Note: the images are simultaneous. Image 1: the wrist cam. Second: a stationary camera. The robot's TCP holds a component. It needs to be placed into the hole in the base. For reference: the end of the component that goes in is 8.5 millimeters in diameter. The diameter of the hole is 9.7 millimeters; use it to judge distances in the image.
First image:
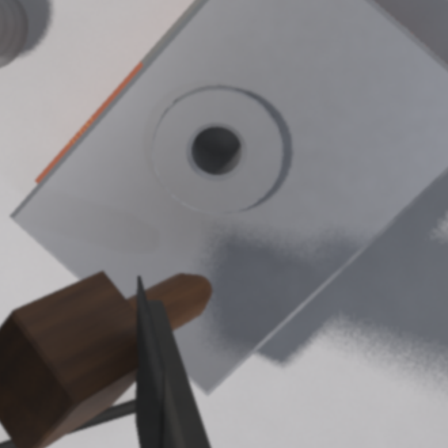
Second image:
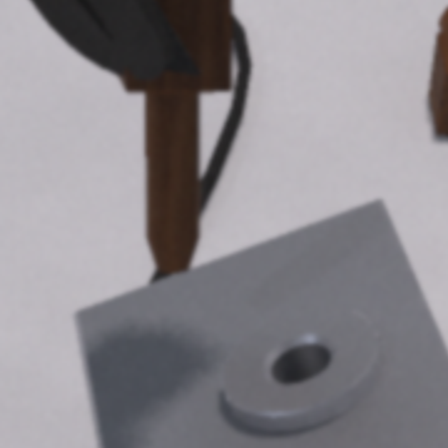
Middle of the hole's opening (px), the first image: [216, 152]
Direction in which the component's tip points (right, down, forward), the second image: [-0.02, 0.92, 0.40]
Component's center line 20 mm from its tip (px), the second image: [172, 140]
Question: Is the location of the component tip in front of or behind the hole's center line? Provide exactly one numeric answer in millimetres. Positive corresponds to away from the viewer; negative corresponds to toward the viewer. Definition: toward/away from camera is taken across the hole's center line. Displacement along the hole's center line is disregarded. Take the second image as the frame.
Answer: 19.9
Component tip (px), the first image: [200, 288]
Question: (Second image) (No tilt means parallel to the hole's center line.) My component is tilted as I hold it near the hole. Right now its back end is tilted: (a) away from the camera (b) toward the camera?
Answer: a
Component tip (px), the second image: [172, 269]
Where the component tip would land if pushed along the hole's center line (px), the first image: [203, 268]
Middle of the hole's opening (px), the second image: [299, 359]
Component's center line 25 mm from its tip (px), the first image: [122, 330]
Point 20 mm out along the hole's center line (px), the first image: [211, 177]
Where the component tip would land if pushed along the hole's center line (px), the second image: [194, 322]
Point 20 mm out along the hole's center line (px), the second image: [259, 254]
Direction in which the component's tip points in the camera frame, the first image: [0.64, -0.13, 0.76]
